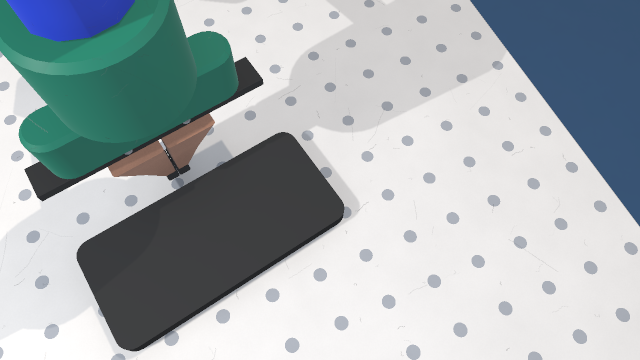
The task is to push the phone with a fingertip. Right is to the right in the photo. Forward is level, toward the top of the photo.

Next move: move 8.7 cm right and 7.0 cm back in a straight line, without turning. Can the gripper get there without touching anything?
No.
